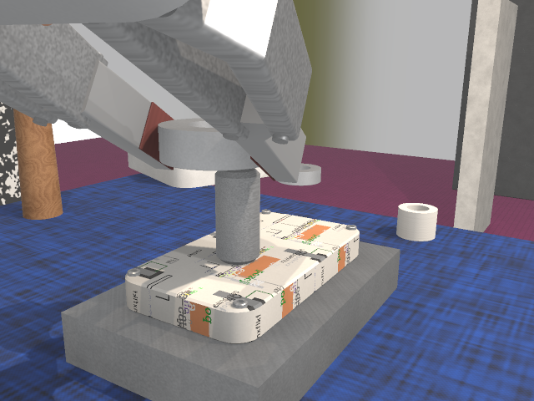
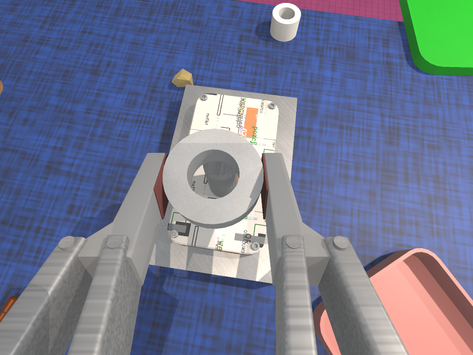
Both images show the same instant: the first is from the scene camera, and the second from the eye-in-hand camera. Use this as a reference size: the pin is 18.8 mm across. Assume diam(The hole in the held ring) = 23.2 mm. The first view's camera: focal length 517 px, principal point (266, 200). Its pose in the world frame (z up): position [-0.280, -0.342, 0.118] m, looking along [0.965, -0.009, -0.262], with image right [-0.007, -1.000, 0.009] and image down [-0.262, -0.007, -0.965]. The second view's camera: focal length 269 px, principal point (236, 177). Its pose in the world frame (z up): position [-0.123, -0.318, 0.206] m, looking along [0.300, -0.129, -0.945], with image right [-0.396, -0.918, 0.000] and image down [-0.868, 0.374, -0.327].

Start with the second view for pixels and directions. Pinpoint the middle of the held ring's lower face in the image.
(215, 182)
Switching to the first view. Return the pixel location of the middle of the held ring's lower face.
(218, 159)
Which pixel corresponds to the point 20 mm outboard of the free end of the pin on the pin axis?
(237, 120)
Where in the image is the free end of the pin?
(237, 168)
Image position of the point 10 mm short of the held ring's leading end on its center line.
(217, 133)
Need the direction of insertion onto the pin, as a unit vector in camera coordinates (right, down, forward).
[-0.01, 0.97, 0.26]
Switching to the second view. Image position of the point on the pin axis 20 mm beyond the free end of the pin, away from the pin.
(217, 145)
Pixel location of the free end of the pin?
(220, 162)
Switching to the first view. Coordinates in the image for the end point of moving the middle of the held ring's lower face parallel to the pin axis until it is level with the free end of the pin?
(218, 174)
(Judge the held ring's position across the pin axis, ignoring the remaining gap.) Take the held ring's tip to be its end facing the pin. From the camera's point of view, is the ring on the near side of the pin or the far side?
The near side.
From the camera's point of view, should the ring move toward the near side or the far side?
Toward the far side.
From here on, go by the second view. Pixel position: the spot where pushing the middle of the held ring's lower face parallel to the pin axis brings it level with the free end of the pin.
(216, 186)
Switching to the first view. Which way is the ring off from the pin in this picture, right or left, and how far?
Left, 8 mm
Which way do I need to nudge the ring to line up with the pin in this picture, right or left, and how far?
Right, 8 mm
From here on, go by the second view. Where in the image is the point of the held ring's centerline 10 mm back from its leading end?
(213, 176)
